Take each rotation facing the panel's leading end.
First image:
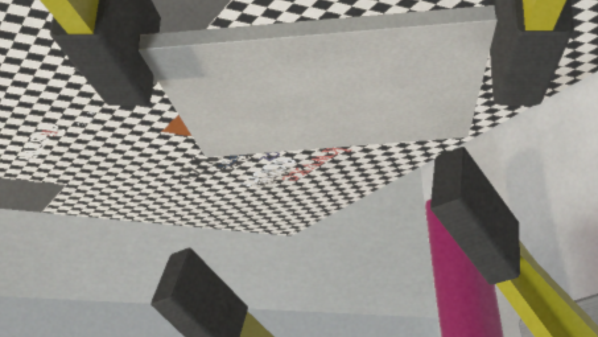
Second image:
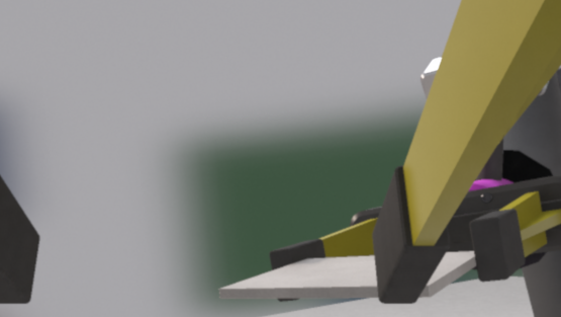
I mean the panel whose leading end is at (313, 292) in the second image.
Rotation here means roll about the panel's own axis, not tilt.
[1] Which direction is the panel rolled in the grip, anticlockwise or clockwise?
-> clockwise
